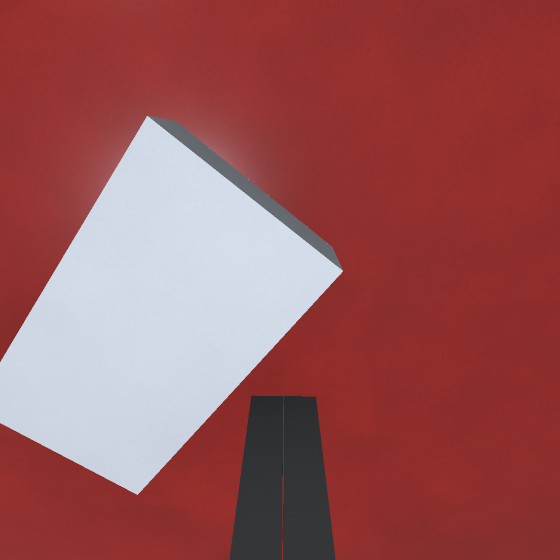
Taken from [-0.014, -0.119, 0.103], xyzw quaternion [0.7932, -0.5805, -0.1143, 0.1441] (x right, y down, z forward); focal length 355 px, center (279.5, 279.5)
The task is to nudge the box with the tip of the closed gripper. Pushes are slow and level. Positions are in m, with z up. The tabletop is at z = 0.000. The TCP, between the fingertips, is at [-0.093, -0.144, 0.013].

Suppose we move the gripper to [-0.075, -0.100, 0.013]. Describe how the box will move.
It slides along with almost no turn.
